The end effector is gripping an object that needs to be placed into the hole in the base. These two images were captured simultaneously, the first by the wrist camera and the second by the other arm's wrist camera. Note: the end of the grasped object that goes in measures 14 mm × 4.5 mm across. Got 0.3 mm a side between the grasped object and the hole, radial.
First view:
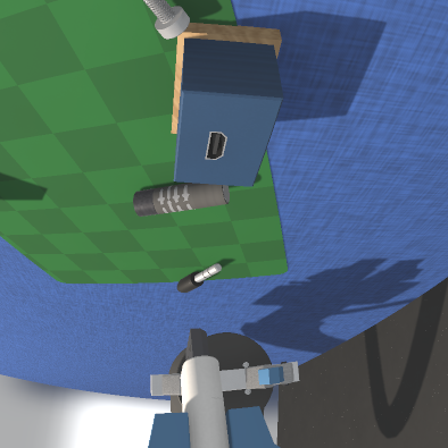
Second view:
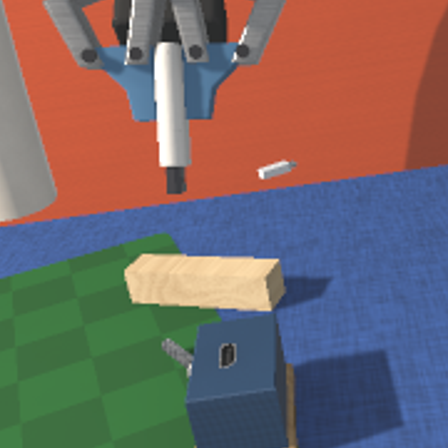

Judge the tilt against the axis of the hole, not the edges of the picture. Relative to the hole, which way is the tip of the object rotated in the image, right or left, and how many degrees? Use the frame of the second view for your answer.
Left, 9.6 degrees
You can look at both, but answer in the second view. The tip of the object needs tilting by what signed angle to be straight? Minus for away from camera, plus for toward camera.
-16.0°
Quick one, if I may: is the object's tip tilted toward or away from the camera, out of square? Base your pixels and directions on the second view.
Toward
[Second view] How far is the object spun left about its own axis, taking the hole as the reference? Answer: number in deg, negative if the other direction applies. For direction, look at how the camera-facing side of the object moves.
0.0
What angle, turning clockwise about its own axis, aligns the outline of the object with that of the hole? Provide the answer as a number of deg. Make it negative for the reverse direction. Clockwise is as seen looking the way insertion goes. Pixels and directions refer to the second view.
0.0
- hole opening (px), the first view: (216, 146)
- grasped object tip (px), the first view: (195, 340)
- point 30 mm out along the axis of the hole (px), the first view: (216, 222)
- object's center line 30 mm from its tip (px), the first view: (205, 442)
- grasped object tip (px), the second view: (177, 192)
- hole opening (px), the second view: (228, 354)
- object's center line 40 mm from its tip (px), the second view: (170, 72)
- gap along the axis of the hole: 67.5 mm
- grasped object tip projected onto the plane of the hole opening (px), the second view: (216, 358)
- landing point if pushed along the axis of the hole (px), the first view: (203, 147)
